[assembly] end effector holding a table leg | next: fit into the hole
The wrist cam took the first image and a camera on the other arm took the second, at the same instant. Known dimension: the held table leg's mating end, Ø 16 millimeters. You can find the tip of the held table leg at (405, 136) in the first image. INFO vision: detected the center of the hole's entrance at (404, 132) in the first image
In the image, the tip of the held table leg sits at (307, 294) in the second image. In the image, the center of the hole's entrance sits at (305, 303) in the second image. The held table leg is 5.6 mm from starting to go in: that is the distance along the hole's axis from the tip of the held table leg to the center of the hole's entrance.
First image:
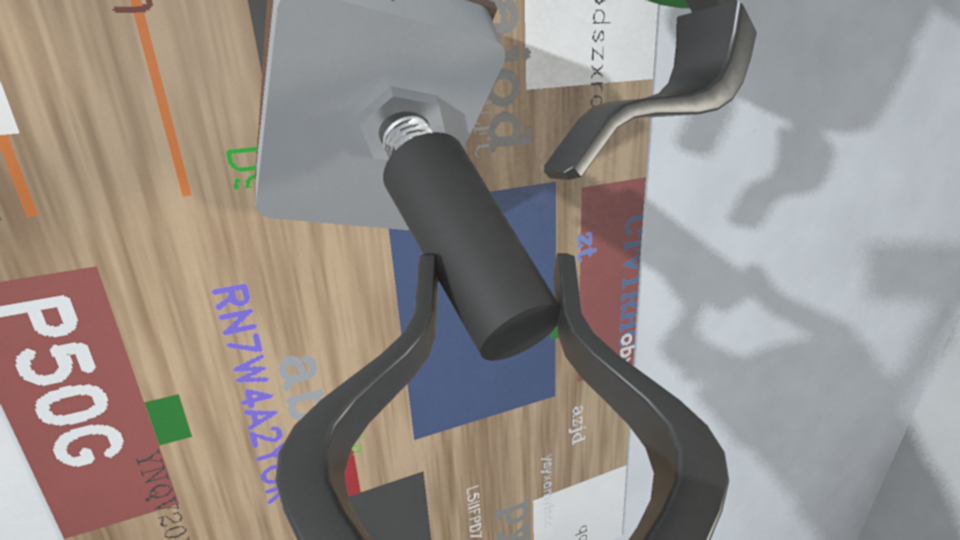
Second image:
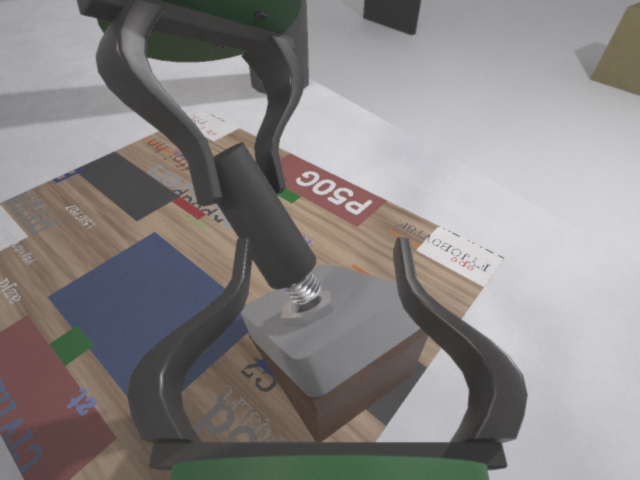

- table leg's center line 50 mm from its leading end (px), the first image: (474, 252)
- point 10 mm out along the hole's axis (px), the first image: (409, 154)
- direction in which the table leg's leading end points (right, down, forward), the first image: [-0.44, -0.75, 0.50]
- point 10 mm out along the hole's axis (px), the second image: (299, 286)
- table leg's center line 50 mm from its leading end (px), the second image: (254, 210)
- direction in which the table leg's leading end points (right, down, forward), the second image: [0.46, 0.78, 0.42]
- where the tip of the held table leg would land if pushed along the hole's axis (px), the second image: (311, 303)
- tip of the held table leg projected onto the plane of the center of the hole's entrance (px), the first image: (403, 124)
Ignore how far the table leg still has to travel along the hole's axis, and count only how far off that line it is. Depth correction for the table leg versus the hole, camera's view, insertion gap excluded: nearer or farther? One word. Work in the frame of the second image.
farther
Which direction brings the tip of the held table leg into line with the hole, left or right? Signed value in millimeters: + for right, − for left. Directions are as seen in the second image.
-2.4
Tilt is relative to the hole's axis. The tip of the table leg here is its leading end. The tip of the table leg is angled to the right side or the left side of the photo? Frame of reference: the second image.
It is angled to the right side.
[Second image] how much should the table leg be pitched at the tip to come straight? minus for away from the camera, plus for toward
+9°
